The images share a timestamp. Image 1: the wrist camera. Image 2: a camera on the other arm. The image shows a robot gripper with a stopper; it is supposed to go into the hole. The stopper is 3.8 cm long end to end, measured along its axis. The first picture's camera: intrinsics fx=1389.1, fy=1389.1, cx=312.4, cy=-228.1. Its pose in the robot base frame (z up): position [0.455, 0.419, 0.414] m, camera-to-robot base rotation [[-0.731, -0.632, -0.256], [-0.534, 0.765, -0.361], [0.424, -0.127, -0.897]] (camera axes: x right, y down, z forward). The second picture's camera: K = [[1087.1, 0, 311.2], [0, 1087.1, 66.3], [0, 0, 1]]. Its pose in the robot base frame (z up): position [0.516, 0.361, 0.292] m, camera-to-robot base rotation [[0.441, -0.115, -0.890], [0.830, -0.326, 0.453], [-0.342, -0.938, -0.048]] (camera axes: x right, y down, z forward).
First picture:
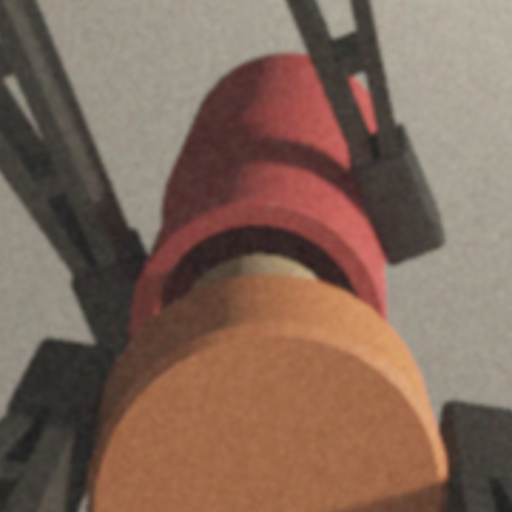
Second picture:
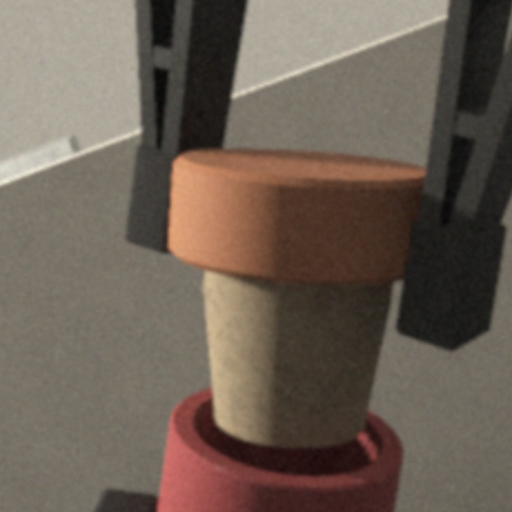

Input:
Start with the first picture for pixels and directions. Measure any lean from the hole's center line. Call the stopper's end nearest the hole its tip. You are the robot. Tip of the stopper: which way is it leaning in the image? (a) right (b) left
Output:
b
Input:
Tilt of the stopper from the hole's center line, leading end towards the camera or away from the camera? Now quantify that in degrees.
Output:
1° towards
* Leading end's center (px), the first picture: (256, 335)
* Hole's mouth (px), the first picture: (257, 329)
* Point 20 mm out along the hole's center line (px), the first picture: (245, 400)
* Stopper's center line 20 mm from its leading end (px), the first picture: (262, 414)
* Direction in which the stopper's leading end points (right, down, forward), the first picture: [-0.07, -0.06, 1.00]
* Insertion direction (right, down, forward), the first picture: [0.03, -0.02, 1.00]
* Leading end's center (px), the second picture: (290, 419)
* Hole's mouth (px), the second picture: (287, 429)
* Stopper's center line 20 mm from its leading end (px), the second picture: (298, 284)
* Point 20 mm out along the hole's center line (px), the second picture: (307, 297)
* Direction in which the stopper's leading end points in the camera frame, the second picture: [-0.06, 1.00, 0.02]
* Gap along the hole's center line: 1.4 mm
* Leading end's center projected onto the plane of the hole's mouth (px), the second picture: (288, 428)
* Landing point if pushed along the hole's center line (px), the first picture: (257, 330)
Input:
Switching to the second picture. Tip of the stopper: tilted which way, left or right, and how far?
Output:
5° to the right
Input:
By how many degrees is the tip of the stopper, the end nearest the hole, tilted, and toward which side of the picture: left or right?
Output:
5° to the right
